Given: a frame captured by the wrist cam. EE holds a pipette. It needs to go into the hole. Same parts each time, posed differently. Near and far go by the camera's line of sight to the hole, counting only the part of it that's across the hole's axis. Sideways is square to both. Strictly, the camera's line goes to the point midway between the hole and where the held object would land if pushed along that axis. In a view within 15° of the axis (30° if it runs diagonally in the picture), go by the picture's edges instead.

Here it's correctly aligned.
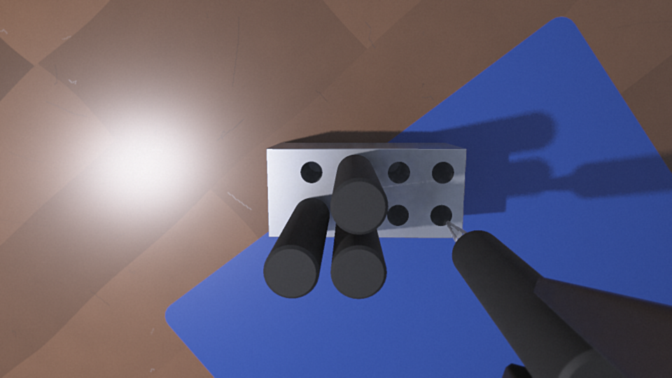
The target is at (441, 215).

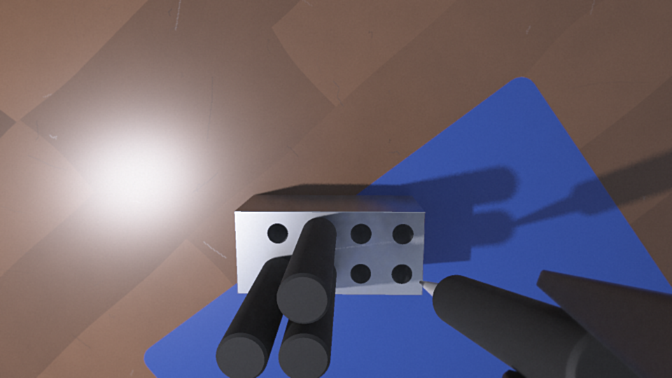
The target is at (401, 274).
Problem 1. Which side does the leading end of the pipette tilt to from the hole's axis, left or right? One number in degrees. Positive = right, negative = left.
-11

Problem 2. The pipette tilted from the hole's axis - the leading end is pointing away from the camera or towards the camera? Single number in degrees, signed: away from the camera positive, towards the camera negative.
11

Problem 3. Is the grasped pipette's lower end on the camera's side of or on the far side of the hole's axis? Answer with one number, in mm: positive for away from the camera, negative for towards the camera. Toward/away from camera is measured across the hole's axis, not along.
-2.2
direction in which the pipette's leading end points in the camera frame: [-0.09, 0.08, 0.99]

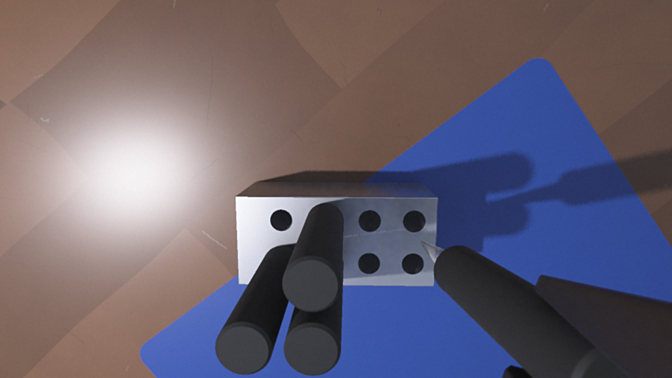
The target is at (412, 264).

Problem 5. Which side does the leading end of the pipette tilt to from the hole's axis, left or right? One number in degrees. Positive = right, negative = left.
-8

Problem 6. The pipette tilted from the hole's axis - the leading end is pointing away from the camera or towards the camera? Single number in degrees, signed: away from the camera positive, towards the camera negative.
1

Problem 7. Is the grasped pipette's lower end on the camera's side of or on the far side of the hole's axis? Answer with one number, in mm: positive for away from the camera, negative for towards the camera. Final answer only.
-10.5
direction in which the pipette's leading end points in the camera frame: [-0.09, -0.08, 0.99]

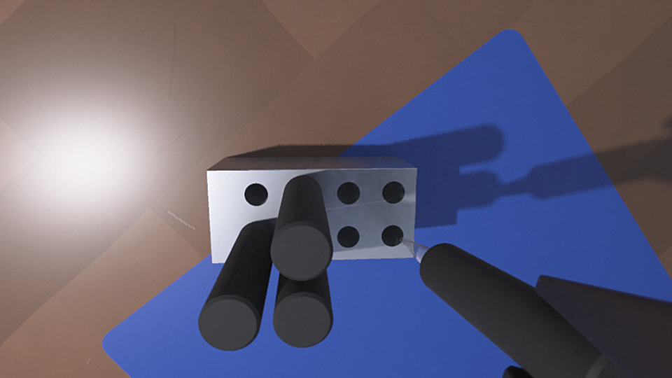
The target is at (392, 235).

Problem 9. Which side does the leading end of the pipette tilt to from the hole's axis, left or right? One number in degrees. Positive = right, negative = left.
-6

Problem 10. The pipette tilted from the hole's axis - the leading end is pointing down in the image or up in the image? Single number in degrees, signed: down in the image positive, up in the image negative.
5

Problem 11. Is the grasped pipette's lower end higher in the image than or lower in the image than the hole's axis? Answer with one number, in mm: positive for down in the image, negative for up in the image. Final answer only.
-1.3
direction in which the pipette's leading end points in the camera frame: [-0.19, -0.10, 0.98]

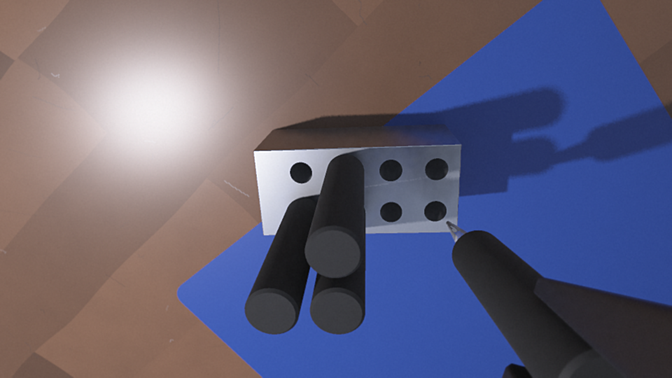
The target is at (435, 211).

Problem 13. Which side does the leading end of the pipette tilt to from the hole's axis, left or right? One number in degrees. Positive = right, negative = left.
-6

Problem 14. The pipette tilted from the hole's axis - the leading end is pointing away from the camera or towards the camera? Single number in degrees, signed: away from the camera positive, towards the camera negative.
9

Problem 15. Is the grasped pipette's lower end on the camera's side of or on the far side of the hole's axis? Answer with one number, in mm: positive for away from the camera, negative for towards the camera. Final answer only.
2.5
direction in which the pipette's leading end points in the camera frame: [0.02, -0.16, 0.99]

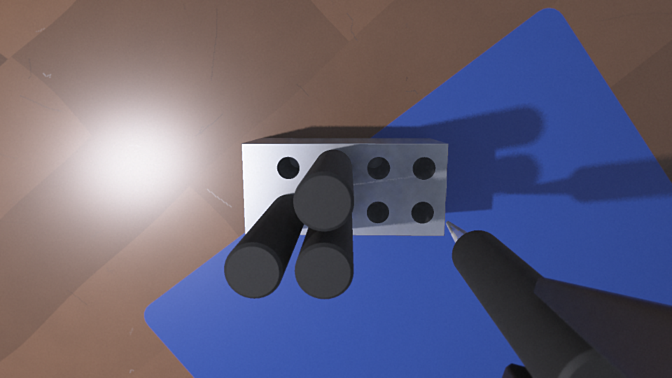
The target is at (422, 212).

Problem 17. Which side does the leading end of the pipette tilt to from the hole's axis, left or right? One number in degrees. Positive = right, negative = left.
0

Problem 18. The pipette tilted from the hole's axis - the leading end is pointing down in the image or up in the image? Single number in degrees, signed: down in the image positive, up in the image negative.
0

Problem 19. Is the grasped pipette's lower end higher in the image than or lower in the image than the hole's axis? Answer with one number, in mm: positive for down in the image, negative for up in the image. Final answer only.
2.8
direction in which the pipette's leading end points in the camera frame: [0.02, -0.16, 0.99]

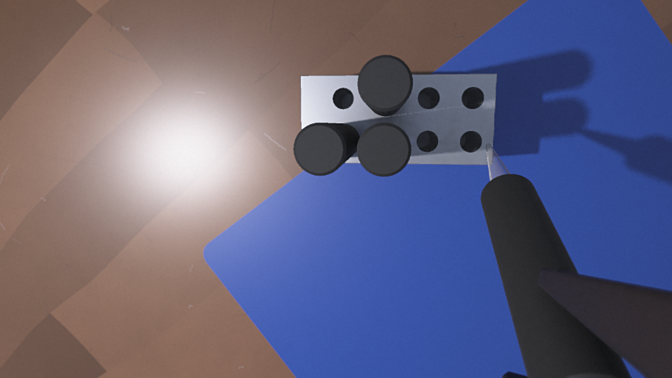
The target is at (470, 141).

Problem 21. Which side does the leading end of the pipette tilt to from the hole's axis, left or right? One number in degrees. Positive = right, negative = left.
3

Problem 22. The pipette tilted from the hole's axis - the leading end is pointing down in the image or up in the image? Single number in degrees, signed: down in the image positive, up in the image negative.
-20

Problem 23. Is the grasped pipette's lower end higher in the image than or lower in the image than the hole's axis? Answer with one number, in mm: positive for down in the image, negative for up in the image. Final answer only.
0.5
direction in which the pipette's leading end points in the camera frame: [0.15, -0.47, 0.87]
